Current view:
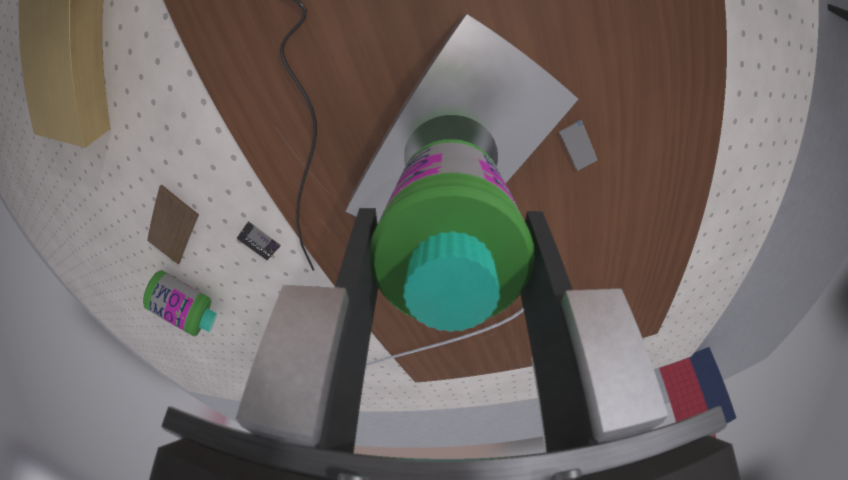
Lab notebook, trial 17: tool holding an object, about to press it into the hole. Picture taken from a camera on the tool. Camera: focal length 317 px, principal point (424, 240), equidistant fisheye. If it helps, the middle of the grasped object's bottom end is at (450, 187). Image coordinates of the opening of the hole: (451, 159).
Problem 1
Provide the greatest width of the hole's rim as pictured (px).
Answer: 94 px
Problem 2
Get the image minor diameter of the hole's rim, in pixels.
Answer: 83 px
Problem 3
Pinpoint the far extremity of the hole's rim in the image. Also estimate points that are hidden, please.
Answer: (454, 198)
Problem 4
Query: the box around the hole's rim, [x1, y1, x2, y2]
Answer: [404, 115, 498, 198]
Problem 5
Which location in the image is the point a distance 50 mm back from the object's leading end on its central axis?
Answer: (451, 238)
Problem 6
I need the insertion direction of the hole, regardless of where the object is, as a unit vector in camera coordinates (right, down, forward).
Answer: [0.03, -0.66, 0.75]
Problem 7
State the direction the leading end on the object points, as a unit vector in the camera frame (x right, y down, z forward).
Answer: [0.07, -0.48, 0.88]
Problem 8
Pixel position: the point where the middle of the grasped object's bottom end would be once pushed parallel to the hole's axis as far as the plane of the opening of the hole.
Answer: (449, 169)
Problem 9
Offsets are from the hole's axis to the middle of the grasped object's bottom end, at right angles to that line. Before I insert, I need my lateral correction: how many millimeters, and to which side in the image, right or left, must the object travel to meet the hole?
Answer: 1.2 mm, right
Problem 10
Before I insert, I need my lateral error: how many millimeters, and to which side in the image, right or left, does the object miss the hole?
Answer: 1.2 mm, left
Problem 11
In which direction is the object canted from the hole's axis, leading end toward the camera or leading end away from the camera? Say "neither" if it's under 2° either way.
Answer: Away
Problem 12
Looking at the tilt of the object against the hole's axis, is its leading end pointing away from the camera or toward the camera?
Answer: Away
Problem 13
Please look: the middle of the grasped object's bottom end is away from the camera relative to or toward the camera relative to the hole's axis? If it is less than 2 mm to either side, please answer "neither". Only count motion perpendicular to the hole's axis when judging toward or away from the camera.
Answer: Away
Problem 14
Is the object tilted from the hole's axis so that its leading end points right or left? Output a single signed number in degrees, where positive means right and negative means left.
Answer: 0.8
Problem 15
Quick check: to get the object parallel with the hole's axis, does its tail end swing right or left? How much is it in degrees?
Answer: Right, 0.8°
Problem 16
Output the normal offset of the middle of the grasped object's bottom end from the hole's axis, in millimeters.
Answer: 5.8 mm
